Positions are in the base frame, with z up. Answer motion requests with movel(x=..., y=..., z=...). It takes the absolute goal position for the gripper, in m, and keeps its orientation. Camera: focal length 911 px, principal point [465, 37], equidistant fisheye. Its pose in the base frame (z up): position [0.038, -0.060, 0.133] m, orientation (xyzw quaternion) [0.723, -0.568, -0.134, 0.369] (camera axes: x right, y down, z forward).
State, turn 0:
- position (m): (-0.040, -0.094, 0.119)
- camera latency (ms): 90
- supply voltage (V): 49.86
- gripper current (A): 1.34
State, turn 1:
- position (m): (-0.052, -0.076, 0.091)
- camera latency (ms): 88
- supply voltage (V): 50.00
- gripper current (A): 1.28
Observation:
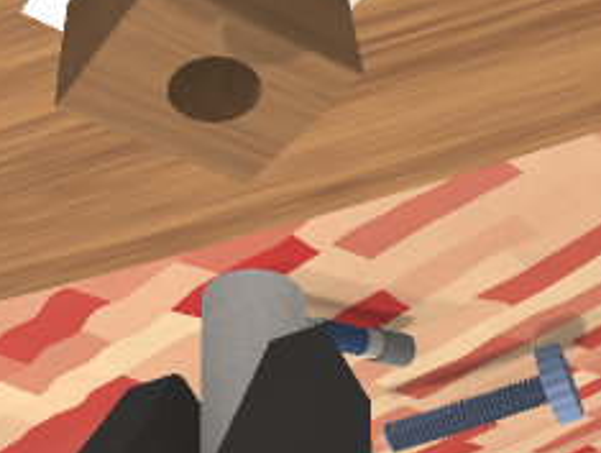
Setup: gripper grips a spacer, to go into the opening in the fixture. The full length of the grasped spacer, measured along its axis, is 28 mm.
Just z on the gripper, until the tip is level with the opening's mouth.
movel(x=-0.052, y=-0.076, z=0.062)

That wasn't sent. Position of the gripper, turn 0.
(-0.040, -0.094, 0.119)

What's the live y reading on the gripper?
-0.076 m
